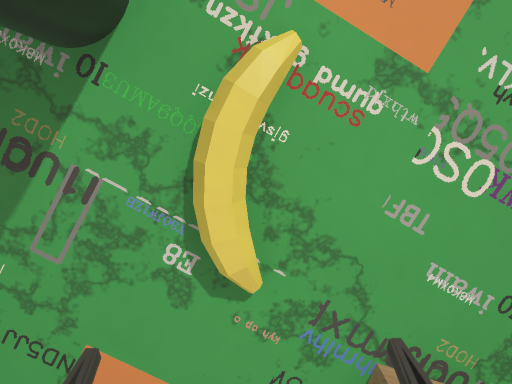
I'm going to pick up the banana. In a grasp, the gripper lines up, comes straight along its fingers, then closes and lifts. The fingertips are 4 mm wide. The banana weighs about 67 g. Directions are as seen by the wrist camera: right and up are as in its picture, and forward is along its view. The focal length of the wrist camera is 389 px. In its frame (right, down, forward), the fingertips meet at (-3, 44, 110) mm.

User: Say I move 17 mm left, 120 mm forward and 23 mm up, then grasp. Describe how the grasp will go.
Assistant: It's held firmly, and lifts cleanly.
